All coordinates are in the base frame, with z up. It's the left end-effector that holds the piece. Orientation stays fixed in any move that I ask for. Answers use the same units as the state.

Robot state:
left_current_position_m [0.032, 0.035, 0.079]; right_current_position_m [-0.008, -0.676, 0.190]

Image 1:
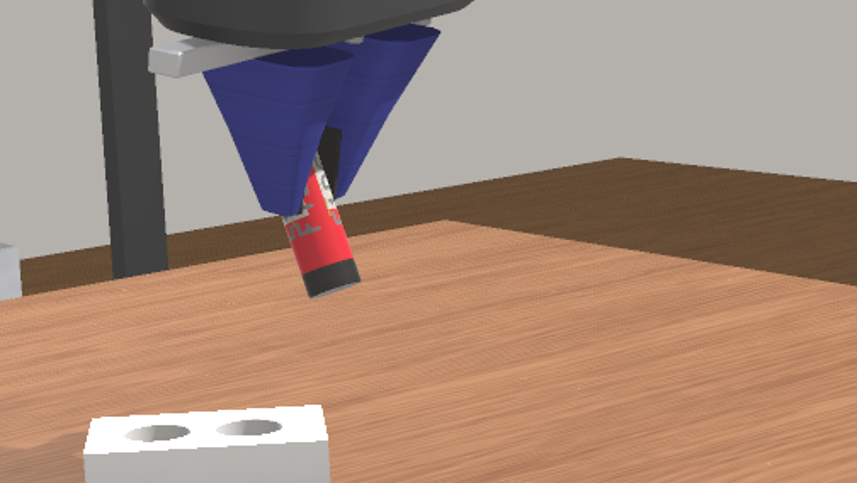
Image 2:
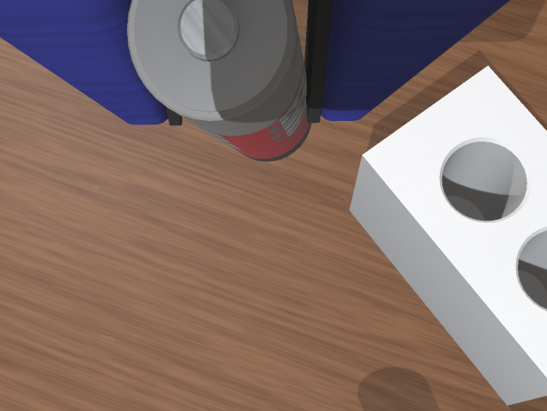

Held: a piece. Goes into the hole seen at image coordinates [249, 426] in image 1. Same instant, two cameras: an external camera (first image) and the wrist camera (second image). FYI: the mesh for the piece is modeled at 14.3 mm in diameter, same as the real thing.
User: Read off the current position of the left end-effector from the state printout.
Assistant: [0.032, 0.035, 0.079]
